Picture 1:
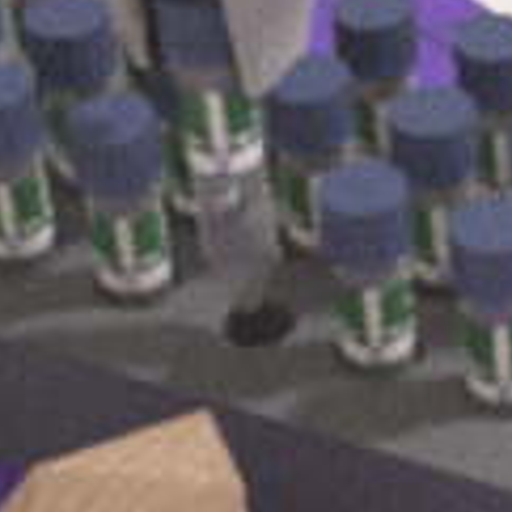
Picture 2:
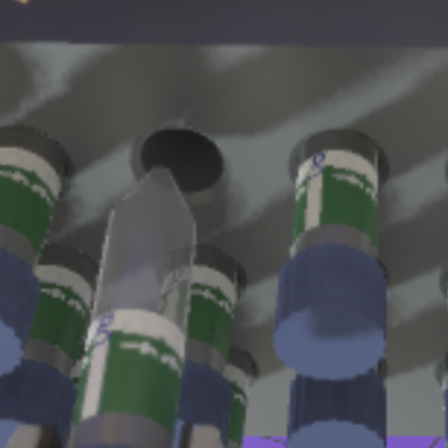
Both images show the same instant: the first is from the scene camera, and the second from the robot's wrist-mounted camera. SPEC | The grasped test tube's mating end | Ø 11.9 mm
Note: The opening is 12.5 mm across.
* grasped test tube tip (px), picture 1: [248, 305]
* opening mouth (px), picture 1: [256, 318]
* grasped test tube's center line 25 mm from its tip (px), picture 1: [230, 183]
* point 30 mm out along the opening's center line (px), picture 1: [237, 177]
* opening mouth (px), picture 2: [181, 166]
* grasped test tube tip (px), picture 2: [160, 173]
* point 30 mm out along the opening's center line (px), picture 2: [153, 315]
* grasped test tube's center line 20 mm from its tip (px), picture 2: [146, 276]
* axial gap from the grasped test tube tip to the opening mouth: 0.64 cm
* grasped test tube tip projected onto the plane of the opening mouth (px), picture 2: [166, 145]
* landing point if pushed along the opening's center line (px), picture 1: [252, 334]

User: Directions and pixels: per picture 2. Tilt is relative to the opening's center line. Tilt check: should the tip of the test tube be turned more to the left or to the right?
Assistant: right

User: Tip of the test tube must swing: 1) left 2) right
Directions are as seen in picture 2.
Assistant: 2

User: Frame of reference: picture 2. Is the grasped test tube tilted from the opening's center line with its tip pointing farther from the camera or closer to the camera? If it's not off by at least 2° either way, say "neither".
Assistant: neither

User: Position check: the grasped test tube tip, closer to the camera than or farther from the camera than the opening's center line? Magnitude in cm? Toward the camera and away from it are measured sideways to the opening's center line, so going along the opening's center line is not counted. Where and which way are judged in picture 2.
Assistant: 0.34 cm closer

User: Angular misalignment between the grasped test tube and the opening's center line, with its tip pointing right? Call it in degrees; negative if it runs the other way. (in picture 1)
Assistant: 0.7
